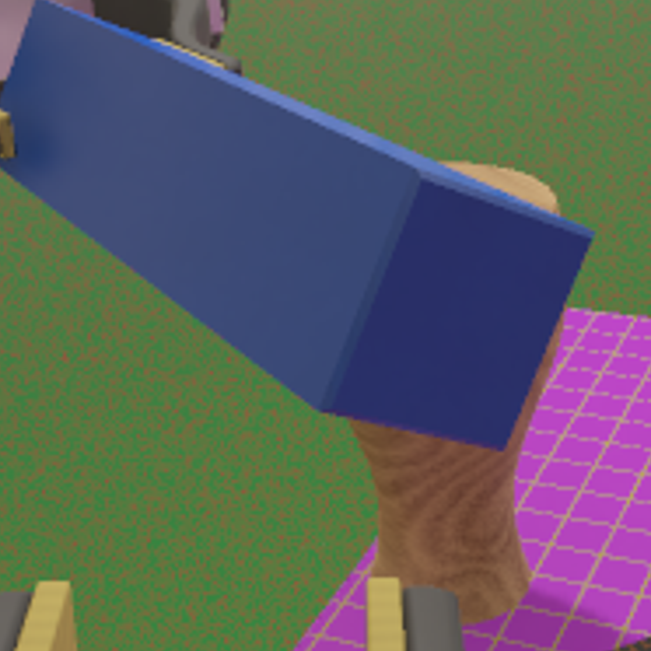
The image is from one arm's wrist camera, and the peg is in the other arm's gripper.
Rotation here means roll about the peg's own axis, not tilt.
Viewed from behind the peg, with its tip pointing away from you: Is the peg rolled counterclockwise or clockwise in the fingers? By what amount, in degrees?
counterclockwise, 30 deg
